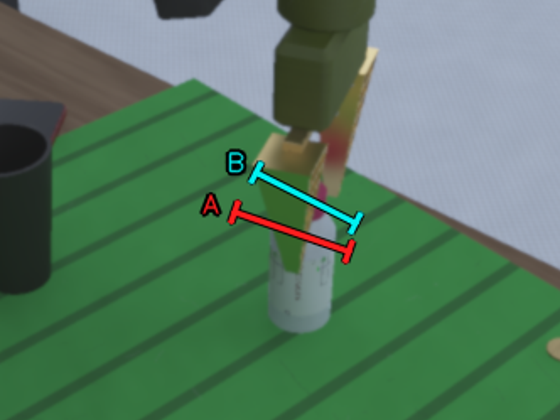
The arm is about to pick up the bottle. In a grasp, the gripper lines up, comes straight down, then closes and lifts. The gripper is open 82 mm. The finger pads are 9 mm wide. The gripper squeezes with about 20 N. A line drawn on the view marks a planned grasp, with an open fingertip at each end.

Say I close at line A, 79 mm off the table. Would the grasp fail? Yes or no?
Yes
